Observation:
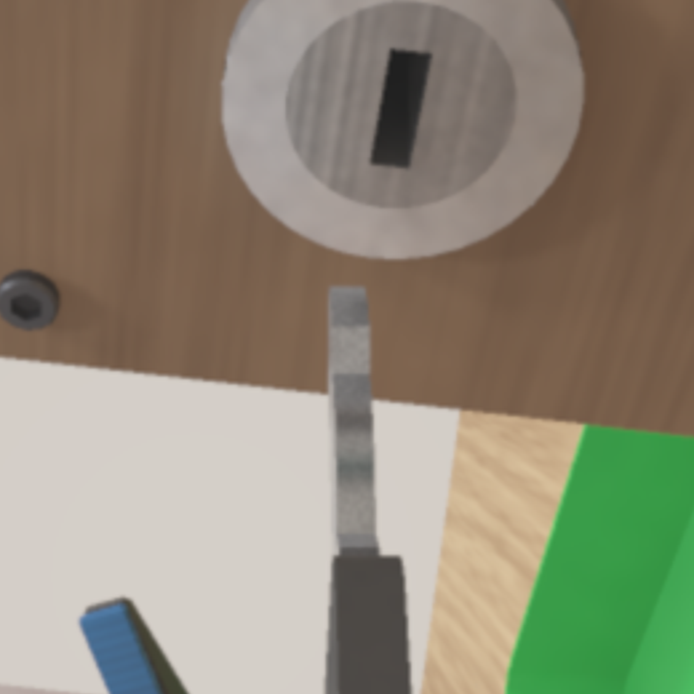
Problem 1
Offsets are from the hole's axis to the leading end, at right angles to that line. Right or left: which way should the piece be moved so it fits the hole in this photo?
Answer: right
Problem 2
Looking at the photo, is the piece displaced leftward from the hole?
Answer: Yes
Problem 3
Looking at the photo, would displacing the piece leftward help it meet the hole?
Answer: No
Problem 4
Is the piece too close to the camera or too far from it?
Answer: Too far
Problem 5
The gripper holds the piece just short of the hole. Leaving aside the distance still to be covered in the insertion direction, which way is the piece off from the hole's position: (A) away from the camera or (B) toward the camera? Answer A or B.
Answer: A
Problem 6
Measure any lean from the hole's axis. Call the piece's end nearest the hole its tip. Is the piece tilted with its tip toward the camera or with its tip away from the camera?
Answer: It's tilted 9° with its tip toward the camera.
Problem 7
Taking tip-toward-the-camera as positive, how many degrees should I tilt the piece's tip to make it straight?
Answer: -9 degrees
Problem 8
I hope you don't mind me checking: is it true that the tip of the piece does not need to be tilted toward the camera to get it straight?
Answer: Yes
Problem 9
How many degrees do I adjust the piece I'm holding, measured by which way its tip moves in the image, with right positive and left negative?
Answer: 3°
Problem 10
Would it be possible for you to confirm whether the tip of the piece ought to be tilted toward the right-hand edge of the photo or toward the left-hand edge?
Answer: It ought to be tilted toward the right-hand edge.
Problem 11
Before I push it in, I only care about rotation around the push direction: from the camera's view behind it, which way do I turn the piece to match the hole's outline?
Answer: Clockwise
